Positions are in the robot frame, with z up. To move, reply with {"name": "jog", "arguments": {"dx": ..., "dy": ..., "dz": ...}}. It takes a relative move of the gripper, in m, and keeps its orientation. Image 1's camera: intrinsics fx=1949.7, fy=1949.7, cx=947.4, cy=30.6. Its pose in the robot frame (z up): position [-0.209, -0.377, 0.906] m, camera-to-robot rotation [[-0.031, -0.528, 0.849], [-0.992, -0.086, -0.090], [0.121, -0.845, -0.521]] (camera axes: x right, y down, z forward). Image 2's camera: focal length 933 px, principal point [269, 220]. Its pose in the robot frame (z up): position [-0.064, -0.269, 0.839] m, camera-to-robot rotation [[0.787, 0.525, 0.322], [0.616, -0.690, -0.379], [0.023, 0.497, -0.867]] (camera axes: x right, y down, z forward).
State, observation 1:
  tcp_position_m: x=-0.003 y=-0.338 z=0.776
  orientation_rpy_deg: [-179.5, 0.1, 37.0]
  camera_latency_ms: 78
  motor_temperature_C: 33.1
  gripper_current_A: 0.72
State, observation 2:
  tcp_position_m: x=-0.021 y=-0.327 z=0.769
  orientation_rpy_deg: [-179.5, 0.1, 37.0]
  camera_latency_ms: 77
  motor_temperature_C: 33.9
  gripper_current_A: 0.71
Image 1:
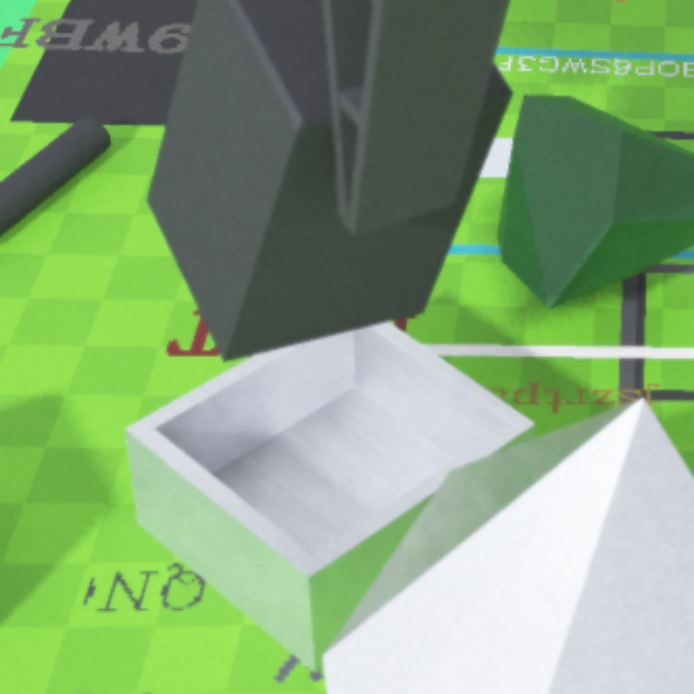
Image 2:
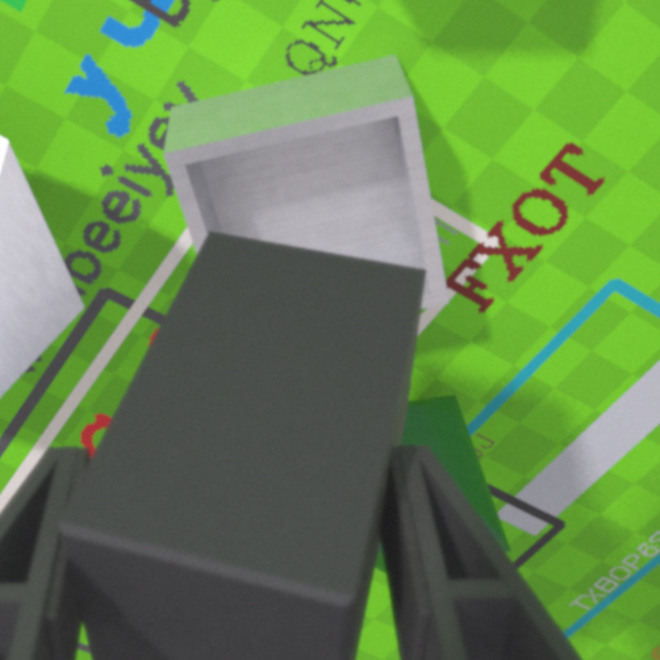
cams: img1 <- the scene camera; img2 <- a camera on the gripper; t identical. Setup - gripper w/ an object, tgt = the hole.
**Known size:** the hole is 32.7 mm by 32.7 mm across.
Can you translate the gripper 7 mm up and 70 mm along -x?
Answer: {"name": "jog", "arguments": {"dx": -0.070, "dy": 0.000, "dz": 0.007}}
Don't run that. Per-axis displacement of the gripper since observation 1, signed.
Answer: x=-0.018 y=0.011 z=-0.007
